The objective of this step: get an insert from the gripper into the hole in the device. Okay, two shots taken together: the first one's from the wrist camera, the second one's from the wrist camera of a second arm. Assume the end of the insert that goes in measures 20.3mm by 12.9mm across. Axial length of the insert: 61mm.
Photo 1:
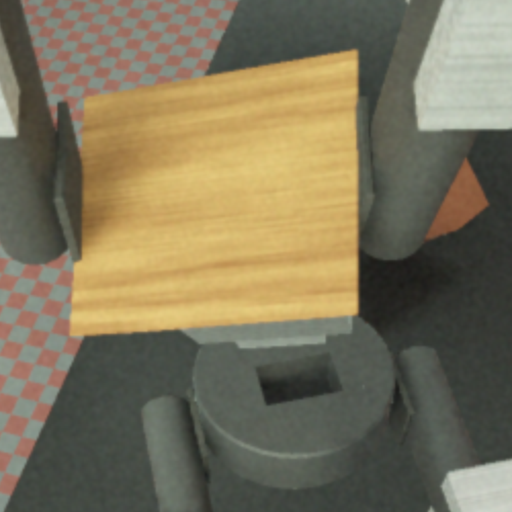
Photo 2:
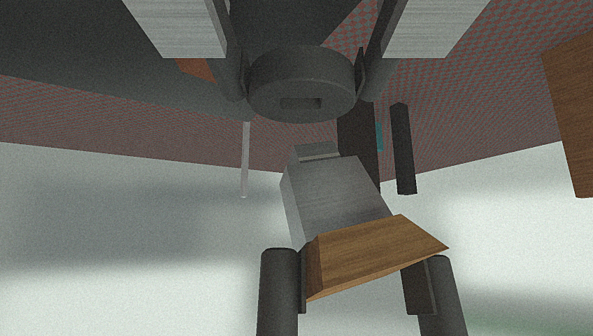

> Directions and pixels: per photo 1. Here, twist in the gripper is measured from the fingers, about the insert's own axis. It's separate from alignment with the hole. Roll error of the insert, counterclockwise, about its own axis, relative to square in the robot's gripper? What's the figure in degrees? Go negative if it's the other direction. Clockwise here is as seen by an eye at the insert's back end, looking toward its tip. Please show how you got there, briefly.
Across its tip, its midline runs from (244, 323) to (324, 317)
Square in the fingers, that would run from (244, 325) to (324, 316)
So it's rolled about 3° clockwise
Answer: -3

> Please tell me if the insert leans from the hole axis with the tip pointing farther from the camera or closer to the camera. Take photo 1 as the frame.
farther

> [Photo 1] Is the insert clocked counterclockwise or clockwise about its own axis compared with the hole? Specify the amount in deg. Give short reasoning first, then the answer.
Across its tip, its midline runs from (244, 323) to (324, 317)
Matched to the hole, that would run from (245, 334) to (322, 306)
So it's rolled about 17° clockwise
Answer: clockwise, 17 degrees

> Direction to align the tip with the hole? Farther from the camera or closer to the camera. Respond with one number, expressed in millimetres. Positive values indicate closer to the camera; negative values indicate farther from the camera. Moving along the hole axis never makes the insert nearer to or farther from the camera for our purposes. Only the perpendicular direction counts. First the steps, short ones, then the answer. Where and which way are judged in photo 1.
Photo 1: tip at (283, 321), hole at (298, 378)
Photo 2: tip at (310, 150), hole at (300, 103)
Let g be the gap along the axis, d the offset away from photo 1's camera, and s the offset to the right in photo 1
s ≈ -4.3 mm
In photo 1 it looks 13.5 mm out along the axis: 0.61 g + 0.79 d + 0.01 s = 13.5
In photo 2 it looks 21.9 mm out along the axis: 0.92 g + 0.39 d - 0.12 s = 21.9
Solving: g = 23.8 mm, d = -1.2 mm
Answer: -1.2

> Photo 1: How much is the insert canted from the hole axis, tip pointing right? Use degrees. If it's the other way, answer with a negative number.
12
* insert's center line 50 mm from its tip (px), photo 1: (227, 227)
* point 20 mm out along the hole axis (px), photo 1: (301, 328)
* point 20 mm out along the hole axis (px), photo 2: (300, 142)
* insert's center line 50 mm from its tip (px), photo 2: (350, 252)
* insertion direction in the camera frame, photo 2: [0.00, -0.98, 0.19]
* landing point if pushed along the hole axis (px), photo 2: (309, 103)
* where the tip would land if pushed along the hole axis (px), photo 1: (281, 382)
